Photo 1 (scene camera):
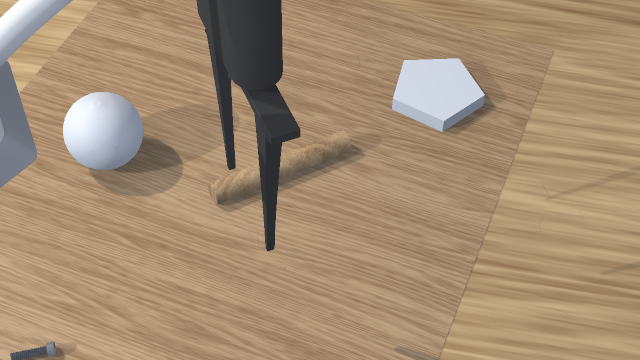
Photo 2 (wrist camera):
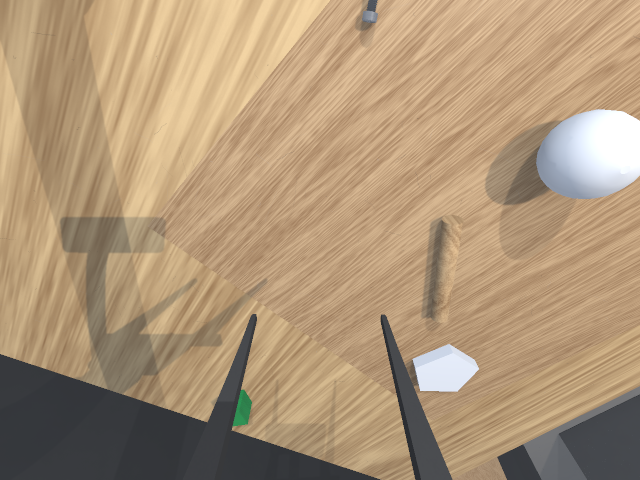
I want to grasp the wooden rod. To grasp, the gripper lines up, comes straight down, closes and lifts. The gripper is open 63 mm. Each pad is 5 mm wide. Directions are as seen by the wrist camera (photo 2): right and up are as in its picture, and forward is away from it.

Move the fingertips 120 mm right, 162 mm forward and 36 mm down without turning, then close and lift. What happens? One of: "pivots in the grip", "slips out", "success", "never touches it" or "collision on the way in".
success

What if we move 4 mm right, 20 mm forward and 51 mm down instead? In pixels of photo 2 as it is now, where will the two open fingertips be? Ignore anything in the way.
(270, 396) and (380, 396)

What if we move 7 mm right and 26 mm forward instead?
(277, 305) and (383, 305)

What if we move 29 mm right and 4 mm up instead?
(313, 308) and (437, 309)

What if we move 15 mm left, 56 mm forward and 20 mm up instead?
(251, 267) and (342, 267)
